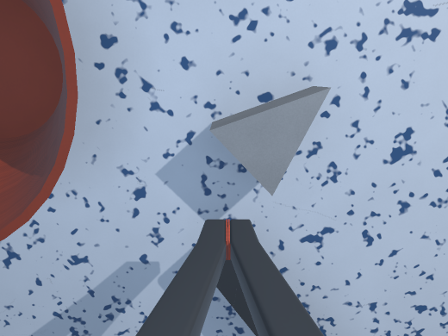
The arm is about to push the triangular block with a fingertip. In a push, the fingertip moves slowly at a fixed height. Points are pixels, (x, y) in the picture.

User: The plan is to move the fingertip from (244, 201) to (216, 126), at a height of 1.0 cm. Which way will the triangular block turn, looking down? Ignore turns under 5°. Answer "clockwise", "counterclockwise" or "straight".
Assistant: clockwise
